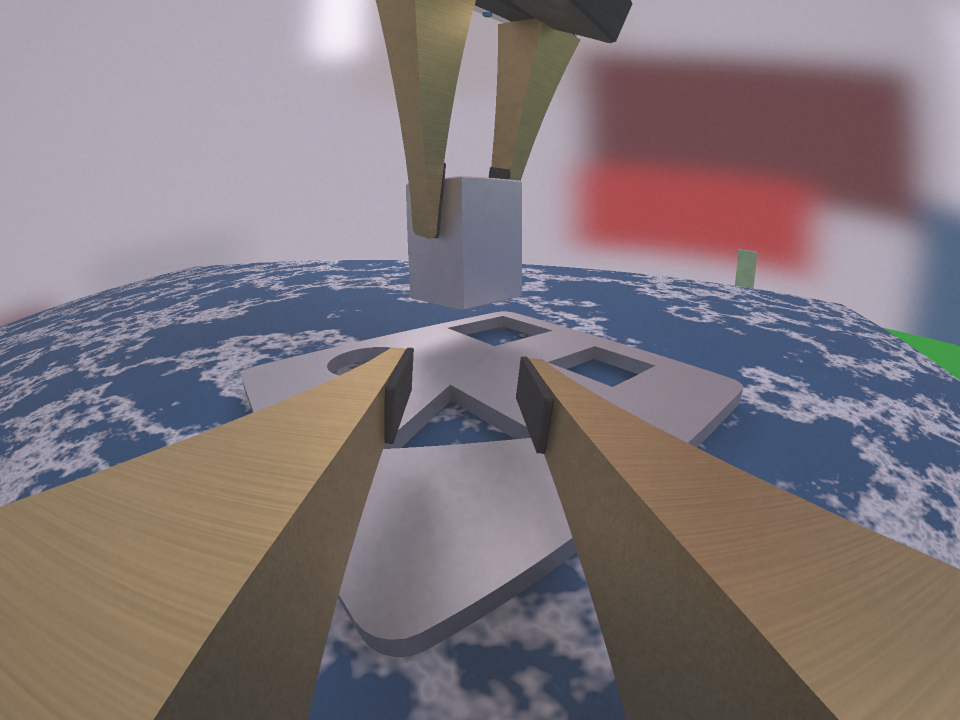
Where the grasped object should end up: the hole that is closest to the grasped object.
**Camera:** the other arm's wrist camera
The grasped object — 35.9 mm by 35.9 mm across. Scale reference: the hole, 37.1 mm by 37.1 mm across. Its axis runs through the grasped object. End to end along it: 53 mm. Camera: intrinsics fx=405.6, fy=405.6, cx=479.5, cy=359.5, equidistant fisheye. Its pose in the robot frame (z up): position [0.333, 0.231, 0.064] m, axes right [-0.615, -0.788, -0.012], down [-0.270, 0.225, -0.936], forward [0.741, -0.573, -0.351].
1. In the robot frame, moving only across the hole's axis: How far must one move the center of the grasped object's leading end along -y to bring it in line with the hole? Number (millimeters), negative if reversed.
+18.1
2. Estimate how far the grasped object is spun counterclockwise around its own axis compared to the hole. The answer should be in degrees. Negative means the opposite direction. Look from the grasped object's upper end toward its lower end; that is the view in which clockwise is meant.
+8
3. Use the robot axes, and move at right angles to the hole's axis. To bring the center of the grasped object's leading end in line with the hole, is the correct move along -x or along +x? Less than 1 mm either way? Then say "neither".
-x
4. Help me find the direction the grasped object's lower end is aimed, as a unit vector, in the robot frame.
[0.00, 0.00, -1.00]
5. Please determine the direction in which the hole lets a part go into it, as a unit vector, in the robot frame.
[0.00, 0.00, -1.00]
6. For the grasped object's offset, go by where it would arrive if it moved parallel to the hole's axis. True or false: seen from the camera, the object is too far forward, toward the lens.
True
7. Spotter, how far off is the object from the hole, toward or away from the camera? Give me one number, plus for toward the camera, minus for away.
+9.4 mm
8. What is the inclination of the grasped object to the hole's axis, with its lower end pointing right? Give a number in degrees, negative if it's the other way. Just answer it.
0
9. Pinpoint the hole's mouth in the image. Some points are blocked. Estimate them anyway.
[499, 329]
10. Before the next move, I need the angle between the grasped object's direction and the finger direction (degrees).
10
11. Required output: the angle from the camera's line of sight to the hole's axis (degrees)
74
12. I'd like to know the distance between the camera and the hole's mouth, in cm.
19.8 cm
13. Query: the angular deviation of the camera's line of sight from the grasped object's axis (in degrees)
78
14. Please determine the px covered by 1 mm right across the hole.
2.0
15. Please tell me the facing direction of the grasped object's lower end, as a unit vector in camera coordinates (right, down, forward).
[0.01, 0.94, 0.35]
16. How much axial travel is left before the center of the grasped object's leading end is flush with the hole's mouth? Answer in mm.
17.8 mm
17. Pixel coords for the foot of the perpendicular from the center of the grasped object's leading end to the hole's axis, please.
[499, 293]
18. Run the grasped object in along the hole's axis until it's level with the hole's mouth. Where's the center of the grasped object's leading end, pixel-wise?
[466, 335]
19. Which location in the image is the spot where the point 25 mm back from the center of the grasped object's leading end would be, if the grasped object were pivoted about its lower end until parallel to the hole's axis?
[464, 242]
